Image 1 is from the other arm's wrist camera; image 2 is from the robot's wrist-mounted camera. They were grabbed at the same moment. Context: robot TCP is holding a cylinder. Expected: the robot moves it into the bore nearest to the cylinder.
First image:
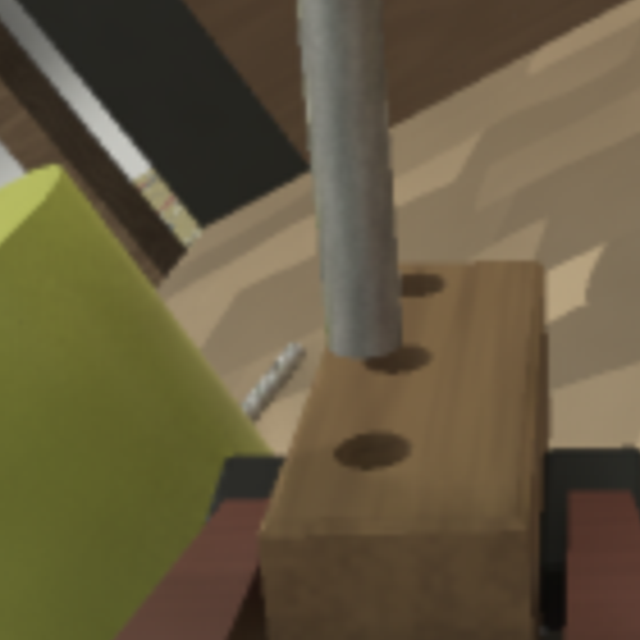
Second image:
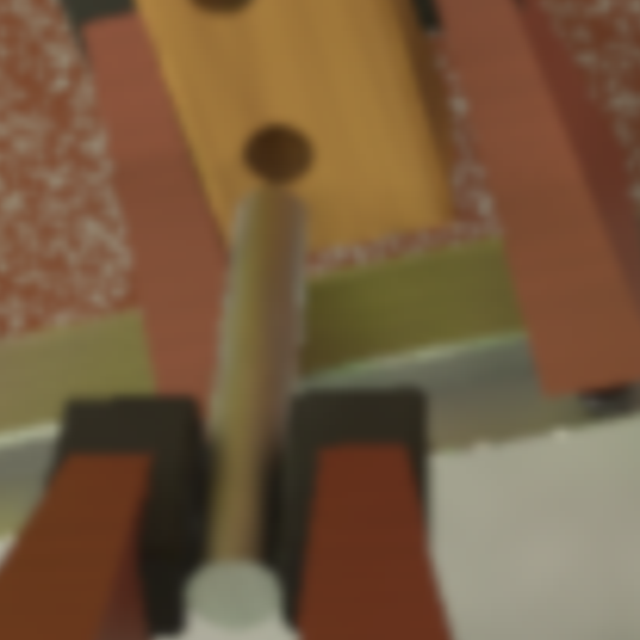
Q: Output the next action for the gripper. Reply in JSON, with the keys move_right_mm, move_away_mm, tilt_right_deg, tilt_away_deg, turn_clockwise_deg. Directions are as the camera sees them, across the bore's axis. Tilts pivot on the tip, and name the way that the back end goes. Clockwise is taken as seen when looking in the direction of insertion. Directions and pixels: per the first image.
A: {"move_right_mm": 0.0, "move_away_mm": -0.1, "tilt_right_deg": 0, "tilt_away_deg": 0, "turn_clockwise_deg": 0}
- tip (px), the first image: (365, 341)
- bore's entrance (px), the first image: (373, 450)
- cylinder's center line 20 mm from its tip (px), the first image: (345, 81)
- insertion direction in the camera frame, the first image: [0.02, 0.93, 0.36]
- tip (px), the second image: (272, 215)
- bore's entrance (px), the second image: (279, 154)
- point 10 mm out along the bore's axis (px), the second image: (271, 222)
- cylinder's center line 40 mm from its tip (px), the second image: (236, 574)
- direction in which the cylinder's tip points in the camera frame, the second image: [-0.02, -0.51, 0.86]
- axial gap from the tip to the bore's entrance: 9.1 mm
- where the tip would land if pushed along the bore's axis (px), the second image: (279, 153)
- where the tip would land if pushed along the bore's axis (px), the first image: (374, 450)
